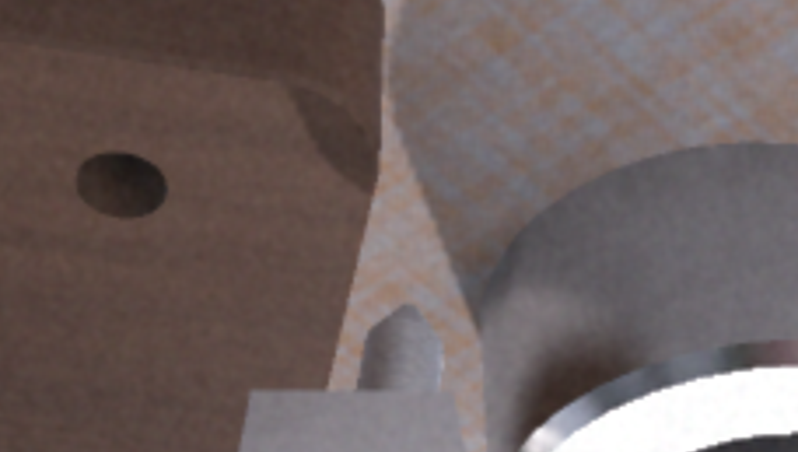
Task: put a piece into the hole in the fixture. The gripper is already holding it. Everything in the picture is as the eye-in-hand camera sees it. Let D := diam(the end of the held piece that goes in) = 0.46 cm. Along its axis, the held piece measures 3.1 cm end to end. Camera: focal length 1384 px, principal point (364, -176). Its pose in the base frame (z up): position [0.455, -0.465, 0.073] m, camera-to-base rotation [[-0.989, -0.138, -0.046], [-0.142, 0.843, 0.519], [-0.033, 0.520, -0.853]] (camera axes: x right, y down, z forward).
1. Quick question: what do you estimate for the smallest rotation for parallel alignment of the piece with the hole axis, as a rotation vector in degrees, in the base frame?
[-2, -7, 0]
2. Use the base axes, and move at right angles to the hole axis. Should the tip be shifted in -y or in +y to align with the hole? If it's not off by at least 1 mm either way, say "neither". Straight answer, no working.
-y
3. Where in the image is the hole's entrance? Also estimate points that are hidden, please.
(121, 185)
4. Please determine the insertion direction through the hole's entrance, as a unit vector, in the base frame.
[0.00, 0.00, -1.00]
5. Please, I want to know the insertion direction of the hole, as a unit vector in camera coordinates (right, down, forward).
[0.03, -0.52, 0.85]
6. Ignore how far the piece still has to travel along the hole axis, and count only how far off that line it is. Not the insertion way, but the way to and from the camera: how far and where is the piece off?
3.9 mm too far from the camera
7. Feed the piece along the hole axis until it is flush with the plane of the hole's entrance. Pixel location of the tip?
(409, 262)
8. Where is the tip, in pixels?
(409, 310)
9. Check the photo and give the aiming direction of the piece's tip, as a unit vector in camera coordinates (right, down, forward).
[0.14, -0.47, 0.87]
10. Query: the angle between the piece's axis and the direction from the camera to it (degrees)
47.7
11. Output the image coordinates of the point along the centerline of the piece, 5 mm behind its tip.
(399, 378)
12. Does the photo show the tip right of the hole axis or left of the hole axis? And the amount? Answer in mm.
18.1 mm right
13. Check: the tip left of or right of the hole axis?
Right
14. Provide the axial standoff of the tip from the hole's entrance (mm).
3.6
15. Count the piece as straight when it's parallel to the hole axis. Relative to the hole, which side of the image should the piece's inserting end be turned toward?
Left
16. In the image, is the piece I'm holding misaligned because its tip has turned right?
Yes
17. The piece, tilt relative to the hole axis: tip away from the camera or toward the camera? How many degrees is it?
2.4° away
